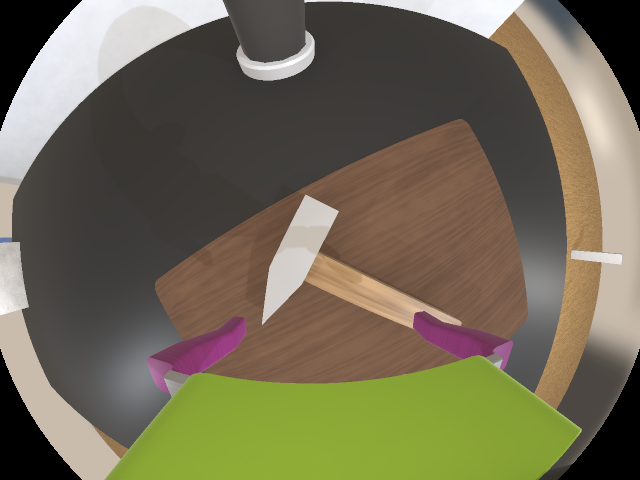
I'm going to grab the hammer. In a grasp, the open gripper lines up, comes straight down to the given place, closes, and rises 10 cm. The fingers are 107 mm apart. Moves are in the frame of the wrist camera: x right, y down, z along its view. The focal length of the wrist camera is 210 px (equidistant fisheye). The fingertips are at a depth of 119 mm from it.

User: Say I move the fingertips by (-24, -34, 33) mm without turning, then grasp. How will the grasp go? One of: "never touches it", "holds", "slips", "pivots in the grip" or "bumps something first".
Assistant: never touches it

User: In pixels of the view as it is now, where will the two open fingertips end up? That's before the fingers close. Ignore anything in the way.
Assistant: (228, 265) and (368, 265)

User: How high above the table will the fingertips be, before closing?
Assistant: 33 mm
